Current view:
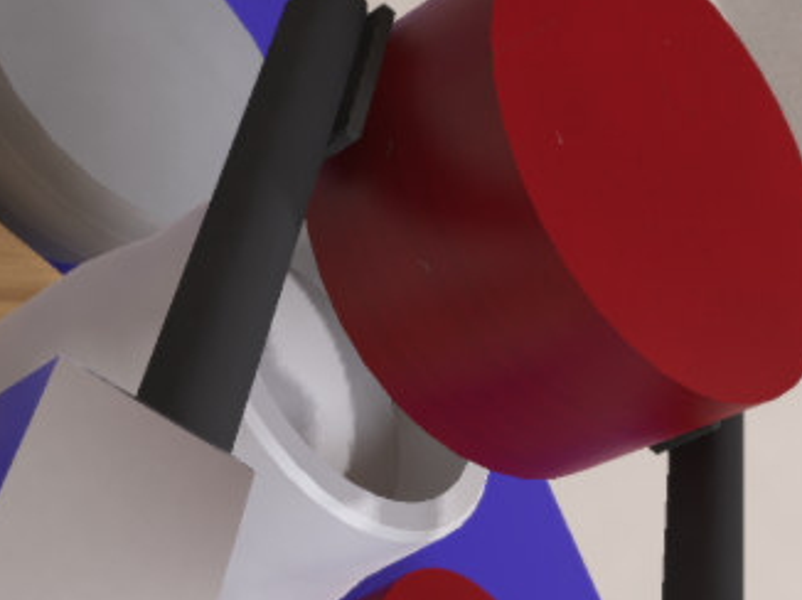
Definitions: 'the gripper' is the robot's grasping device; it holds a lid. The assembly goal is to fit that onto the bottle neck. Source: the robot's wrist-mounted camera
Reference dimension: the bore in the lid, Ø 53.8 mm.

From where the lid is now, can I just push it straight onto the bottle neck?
Not yet. Tilt the lid's tail end 3° toward the top of the picture and 12° to the far side, pivoting on its leading end. Move the lid 2.1 mm toward the bottom of the picture and 1.3 mm to the far side. Then push it straight on.
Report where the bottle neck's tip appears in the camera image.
(364,345)
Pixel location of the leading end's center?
(493,248)
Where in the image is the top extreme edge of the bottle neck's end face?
(261,176)
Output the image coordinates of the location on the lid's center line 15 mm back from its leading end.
(586,200)
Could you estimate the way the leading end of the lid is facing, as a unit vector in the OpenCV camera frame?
[-0.77, 0.37, 0.52]
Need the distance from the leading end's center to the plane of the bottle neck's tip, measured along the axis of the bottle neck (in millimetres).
23.3
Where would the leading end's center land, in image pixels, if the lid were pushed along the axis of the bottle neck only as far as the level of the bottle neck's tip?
(350,334)
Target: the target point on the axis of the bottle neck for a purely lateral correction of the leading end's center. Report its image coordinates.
(507,260)
